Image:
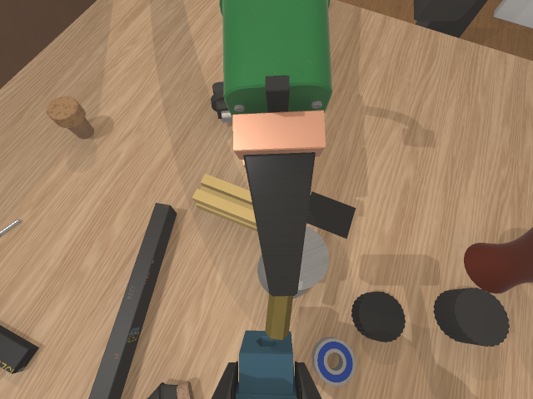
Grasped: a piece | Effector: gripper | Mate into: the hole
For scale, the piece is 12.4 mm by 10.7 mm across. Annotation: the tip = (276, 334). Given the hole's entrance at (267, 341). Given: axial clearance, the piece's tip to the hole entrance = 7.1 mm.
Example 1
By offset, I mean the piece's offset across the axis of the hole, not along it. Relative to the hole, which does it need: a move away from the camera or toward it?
away
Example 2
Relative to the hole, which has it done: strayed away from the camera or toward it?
toward
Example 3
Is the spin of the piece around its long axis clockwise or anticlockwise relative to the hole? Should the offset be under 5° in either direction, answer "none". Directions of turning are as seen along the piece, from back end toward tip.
none
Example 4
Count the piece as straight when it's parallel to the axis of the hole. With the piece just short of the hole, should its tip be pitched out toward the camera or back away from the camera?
Out toward the camera
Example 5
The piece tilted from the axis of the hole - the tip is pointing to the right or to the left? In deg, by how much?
6° left
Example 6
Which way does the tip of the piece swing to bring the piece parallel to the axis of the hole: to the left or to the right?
Right
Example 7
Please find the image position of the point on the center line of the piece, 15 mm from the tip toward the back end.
(279, 307)
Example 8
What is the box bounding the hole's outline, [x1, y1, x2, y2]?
[256, 336, 278, 346]
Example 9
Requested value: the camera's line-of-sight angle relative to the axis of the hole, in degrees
64
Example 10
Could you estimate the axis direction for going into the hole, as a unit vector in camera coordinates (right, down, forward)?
[0.00, 1.00, -0.04]
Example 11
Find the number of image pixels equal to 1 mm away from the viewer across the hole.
0.9
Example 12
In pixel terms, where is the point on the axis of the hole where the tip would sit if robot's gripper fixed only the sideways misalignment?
(267, 328)
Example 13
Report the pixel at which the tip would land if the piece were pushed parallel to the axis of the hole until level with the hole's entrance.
(276, 348)
